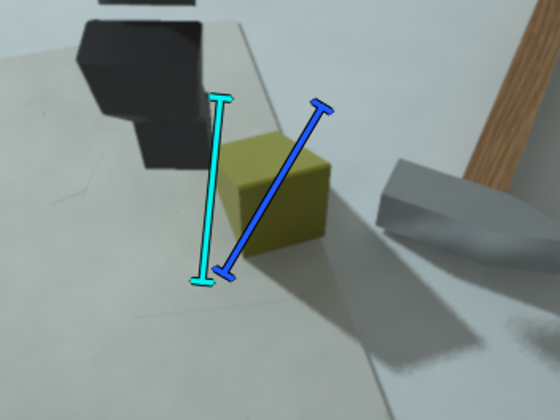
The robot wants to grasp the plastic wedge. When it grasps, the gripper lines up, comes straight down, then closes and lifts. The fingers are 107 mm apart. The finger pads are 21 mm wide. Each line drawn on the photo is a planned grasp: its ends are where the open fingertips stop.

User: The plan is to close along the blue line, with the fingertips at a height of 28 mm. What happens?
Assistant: It slips out of the fingers as they lift.
